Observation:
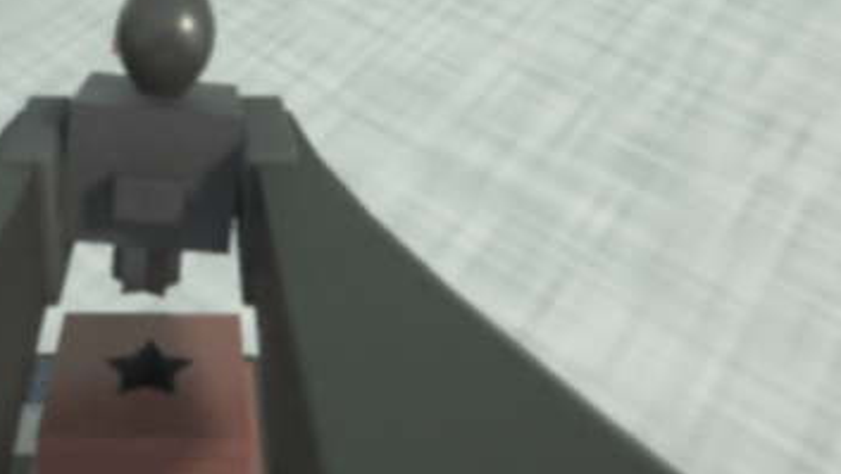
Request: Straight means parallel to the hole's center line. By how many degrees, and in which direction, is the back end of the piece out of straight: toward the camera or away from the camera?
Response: 10°, away from the camera
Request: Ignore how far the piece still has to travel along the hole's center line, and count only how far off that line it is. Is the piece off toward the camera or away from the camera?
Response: away from the camera
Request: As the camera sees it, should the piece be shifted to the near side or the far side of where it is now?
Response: the near side
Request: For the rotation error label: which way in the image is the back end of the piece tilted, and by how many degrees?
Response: Right, 5°
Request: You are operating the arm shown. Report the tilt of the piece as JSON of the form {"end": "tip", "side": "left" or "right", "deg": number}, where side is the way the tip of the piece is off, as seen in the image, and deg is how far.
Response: {"end": "tip", "side": "left", "deg": 5}
